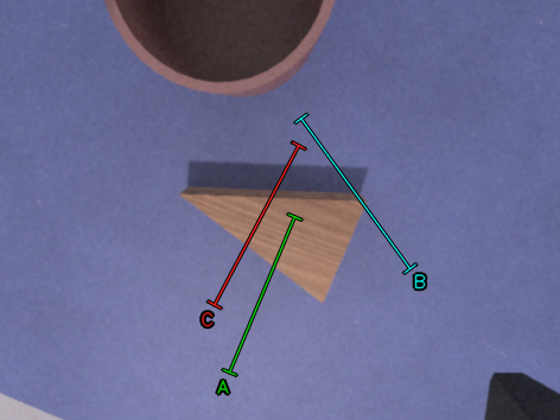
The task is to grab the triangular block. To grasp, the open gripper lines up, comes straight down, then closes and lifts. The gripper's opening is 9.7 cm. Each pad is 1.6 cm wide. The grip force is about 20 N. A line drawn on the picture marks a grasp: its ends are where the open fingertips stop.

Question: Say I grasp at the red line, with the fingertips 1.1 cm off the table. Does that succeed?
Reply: Yes.
